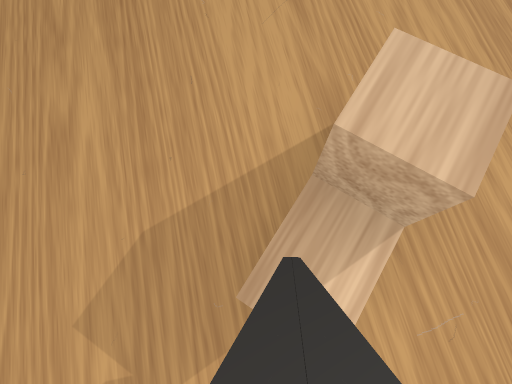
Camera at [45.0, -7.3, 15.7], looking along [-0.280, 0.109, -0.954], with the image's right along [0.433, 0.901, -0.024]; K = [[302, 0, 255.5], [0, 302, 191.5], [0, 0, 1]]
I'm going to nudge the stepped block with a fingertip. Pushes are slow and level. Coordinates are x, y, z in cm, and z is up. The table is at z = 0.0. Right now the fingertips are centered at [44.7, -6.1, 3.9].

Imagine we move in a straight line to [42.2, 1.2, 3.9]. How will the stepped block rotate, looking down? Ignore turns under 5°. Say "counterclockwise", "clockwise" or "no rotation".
no rotation
